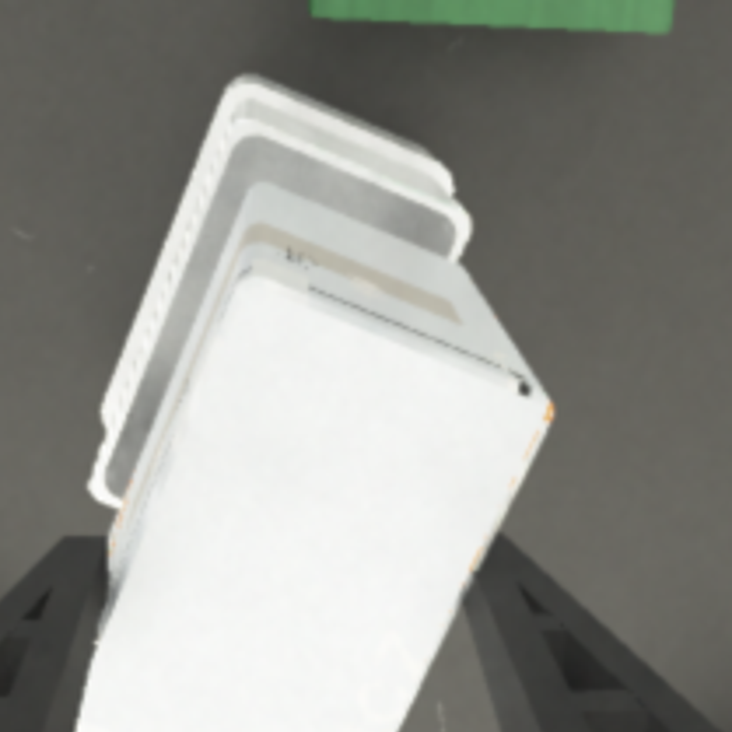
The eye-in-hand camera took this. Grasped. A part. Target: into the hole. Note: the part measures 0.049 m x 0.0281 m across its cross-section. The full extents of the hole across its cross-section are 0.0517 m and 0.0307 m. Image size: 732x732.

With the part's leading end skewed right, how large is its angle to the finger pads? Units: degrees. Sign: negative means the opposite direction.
0
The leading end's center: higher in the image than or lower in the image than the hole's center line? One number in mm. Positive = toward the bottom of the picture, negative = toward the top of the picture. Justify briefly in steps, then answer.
Leading end at (283, 407), hole at (275, 360)
Gap along the axis ≈ 13.2 mm
Pushed straight in, it lands at (282, 381)
Its miss has a component of 20.9 px toward the bottom of the picture
Scale that way ≈ 7.45 px/mm
Offset = 20.9 / 7.45 = 2.8 mm
Answer: 2.8
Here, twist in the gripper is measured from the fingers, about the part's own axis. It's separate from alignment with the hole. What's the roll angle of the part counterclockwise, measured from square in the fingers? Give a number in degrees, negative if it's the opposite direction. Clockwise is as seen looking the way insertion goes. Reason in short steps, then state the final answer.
Across its leading end, its midline runs from (182, 367) to (382, 447)
Square in the fingers, that would run from (175, 408) to (391, 407)
So it's rolled about 23° clockwise
Answer: -23
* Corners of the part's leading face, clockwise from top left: (256, 183), (463, 271), (307, 610), (114, 536)
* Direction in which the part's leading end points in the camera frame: [0.00, -0.35, 0.94]
